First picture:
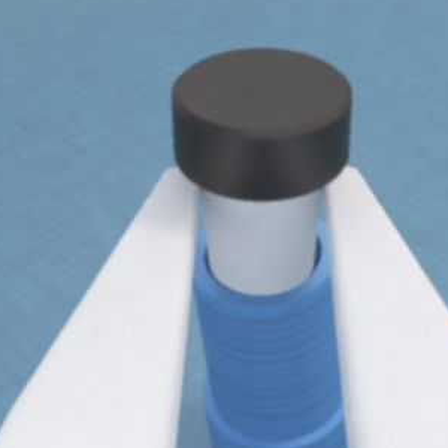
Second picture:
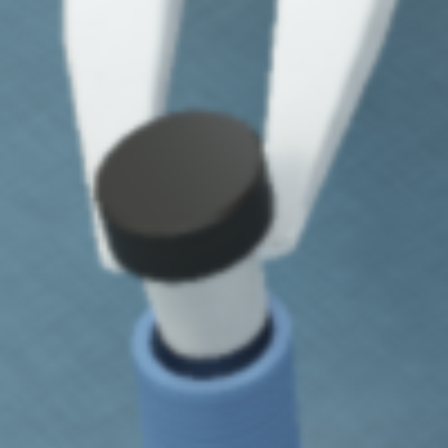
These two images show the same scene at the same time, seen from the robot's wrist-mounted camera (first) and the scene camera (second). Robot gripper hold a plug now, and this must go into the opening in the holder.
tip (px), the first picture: [261, 259]
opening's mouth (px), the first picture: [262, 251]
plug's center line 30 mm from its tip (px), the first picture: [261, 128]
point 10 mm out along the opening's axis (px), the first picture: [258, 212]
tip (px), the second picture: [214, 316]
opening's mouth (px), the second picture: [211, 334]
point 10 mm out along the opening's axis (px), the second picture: [207, 294]
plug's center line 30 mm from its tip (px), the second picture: [187, 202]
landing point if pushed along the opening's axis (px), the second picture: [214, 320]
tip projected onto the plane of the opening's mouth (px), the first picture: [262, 263]
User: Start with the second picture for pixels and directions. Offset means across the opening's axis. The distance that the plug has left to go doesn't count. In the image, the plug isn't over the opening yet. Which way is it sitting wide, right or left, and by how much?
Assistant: Right, 1 mm
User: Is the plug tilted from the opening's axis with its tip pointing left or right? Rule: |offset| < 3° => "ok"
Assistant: right
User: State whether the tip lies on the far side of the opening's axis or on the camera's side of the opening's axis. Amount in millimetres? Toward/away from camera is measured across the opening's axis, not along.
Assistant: far side, 4 mm
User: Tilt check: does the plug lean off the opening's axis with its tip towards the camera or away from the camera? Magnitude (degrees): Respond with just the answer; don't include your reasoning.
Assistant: away, 2°
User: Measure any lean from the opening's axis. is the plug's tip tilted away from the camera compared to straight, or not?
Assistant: yes
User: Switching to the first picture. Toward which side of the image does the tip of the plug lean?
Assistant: Left
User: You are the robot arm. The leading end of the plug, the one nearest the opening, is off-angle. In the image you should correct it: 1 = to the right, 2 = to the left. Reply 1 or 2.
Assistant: 1
